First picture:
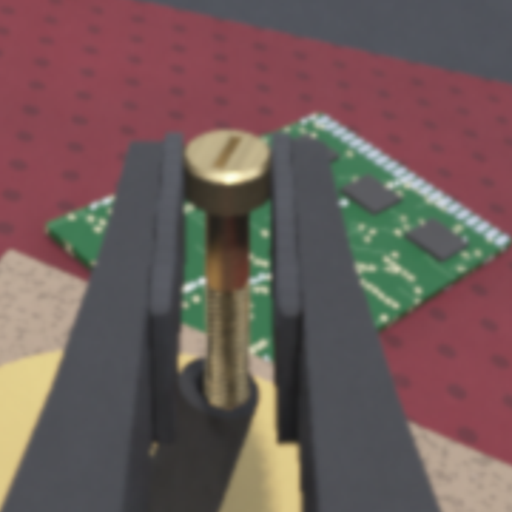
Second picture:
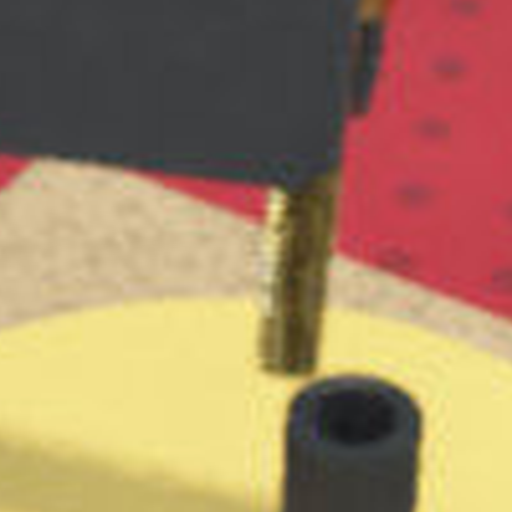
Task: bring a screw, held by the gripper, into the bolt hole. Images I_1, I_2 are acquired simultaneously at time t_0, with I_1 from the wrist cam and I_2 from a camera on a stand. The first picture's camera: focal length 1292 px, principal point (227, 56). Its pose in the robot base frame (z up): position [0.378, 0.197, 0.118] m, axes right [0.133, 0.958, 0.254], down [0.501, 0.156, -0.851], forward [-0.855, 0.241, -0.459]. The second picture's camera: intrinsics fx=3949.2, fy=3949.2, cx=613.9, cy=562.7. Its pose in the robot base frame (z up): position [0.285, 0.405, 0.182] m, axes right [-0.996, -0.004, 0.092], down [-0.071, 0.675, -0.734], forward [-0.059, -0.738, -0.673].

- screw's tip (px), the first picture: (227, 394)
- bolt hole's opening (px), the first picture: (219, 386)
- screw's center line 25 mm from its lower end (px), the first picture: (227, 164)
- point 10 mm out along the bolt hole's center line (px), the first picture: (247, 307)
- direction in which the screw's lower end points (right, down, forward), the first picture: [0.00, 0.88, 0.47]
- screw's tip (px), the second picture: (286, 366)
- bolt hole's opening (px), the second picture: (354, 417)
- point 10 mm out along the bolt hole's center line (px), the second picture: (363, 281)
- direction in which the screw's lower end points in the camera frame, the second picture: [-0.13, 0.88, 0.46]
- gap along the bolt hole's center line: 3 mm
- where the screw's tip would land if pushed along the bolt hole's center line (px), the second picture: (284, 406)
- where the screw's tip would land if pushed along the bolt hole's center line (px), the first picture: (219, 417)

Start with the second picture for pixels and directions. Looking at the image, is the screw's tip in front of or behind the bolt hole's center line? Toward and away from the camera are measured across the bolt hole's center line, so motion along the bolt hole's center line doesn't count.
behind

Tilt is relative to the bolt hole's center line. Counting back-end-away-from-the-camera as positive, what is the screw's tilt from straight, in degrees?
14.5 degrees

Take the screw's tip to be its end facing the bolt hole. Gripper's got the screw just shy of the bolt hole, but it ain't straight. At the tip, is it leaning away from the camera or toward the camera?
Toward

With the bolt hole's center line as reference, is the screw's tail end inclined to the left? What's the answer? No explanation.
no

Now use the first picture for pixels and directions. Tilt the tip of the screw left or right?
Left

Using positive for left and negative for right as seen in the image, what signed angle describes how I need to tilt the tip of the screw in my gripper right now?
14.5°
